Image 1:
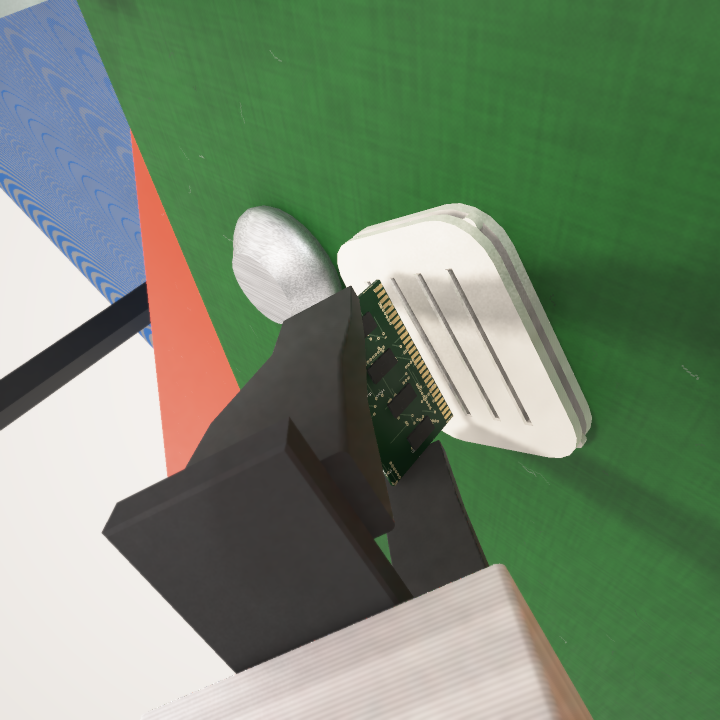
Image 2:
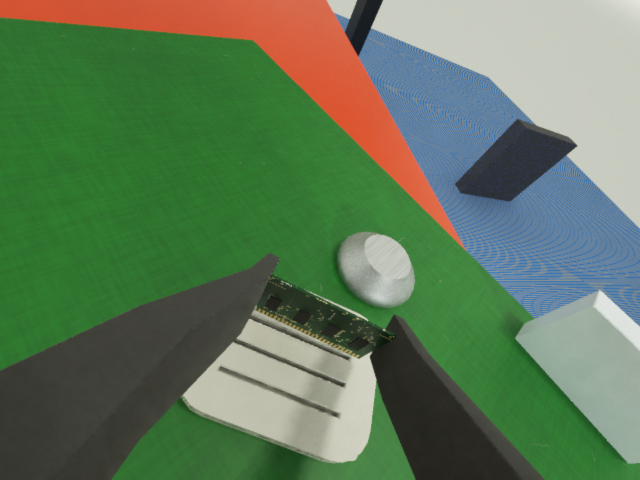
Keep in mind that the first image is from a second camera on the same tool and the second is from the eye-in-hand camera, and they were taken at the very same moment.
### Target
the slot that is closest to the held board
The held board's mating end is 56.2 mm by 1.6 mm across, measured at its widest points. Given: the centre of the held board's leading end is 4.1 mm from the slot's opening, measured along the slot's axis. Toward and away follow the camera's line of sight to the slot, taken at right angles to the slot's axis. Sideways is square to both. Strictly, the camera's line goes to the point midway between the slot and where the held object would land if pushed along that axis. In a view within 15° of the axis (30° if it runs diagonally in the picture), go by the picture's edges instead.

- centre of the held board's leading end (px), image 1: [417, 351]
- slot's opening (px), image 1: [431, 350]
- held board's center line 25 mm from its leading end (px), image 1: [369, 400]
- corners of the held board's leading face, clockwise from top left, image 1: [377, 281], [380, 281], [452, 413], [449, 413]
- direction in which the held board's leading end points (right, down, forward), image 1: [0.63, -0.61, 0.48]
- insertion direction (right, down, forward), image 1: [0.66, -0.61, 0.44]
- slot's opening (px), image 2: [298, 336]
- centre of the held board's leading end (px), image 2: [307, 333]
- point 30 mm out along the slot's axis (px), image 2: [320, 311]
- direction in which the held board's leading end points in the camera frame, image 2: [-0.36, 0.56, 0.75]
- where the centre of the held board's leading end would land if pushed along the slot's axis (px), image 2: [305, 336]
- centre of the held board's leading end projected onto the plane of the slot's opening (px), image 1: [424, 343]

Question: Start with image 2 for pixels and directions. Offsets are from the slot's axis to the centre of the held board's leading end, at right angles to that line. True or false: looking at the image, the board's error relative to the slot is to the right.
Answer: True

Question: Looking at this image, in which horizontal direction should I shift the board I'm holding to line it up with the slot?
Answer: To the left.

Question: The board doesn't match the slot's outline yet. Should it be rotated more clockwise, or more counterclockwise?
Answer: It should be rotated more counterclockwise.

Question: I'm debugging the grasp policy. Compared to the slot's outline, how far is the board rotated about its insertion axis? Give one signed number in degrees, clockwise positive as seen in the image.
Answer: 2°

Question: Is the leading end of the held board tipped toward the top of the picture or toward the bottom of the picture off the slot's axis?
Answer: up

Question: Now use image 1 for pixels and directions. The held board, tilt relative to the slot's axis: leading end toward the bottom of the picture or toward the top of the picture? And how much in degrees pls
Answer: up, 1°

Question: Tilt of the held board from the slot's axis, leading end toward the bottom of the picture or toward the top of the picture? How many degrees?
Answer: up, 1°

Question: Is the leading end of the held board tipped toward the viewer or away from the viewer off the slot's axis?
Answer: away

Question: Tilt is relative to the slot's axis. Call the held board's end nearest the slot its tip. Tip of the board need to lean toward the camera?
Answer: Yes
